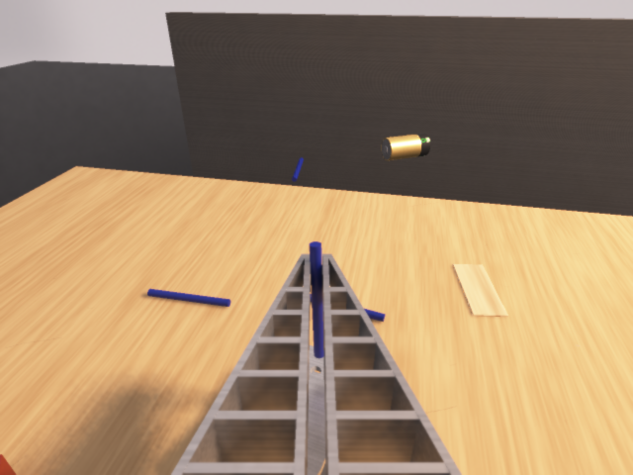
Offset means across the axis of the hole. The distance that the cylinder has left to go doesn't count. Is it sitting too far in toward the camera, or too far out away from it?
Too far in toward the camera
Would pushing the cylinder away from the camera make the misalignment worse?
No
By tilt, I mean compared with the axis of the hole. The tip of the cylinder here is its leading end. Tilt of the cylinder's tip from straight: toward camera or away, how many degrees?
Toward, 7°
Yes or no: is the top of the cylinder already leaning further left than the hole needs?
yes
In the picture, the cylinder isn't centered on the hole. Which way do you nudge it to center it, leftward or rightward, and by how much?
Leftward, 1.6 mm
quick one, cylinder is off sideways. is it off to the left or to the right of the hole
to the right
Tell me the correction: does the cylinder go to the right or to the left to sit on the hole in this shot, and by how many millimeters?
To the left, 1.6 millimeters
